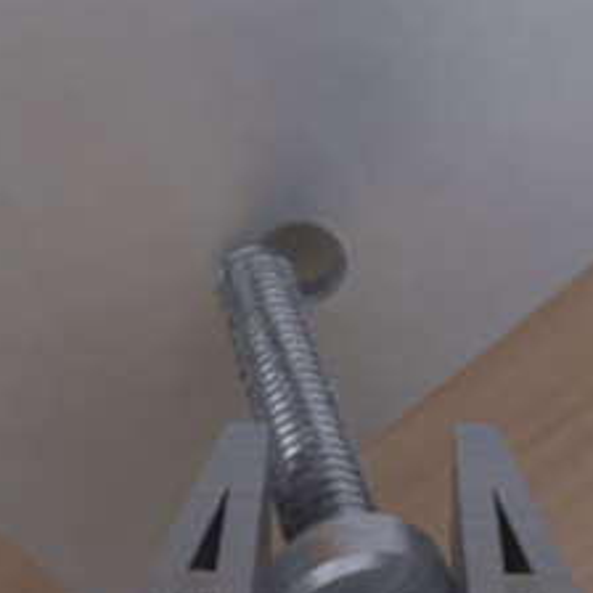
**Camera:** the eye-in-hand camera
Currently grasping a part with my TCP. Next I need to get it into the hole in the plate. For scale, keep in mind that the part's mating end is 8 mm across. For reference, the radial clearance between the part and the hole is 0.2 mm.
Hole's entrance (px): (298, 264)
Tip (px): (254, 278)
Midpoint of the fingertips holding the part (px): (361, 496)
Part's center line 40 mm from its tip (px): (330, 526)
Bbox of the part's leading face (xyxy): [216, 244, 291, 311]
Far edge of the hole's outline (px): (295, 300)
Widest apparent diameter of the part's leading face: 77 px
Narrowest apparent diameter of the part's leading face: 66 px
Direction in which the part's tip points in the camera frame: [-0.21, -0.32, 0.92]

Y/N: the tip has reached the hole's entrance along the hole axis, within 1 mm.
Yes
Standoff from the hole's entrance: 0.9 mm
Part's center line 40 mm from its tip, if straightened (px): (223, 525)
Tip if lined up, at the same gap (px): (298, 268)
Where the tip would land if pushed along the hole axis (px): (254, 273)

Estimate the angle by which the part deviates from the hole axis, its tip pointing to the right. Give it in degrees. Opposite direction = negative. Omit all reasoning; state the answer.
-12.3

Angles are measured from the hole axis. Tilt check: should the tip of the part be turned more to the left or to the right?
right

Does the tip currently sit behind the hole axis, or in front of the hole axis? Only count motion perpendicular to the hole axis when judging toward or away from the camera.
Behind

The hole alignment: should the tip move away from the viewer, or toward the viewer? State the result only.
Toward

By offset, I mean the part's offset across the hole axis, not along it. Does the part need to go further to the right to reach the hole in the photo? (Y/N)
Y

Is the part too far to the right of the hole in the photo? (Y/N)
N
